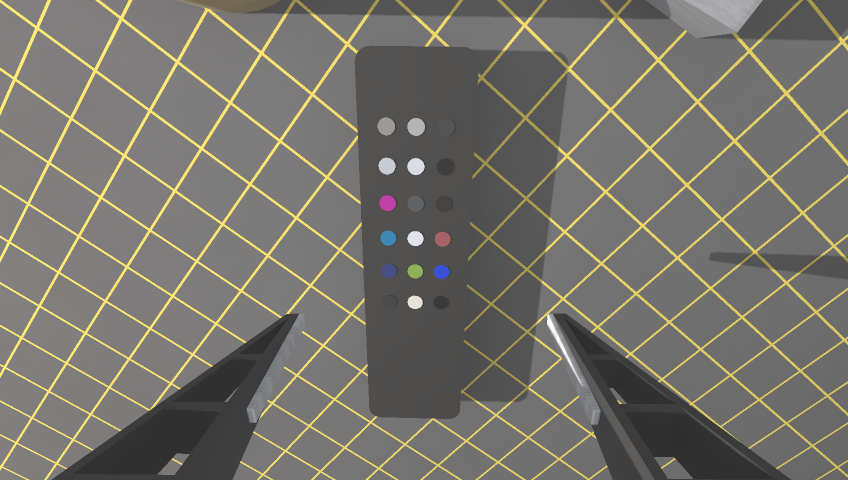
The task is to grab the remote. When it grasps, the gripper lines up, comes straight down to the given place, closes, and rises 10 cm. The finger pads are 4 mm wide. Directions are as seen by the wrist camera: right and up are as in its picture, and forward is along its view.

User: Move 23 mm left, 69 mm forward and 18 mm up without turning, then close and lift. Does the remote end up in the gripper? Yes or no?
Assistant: No

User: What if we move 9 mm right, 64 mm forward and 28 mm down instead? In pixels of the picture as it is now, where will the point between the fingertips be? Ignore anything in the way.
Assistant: (445, 355)

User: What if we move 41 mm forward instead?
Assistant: (424, 300)
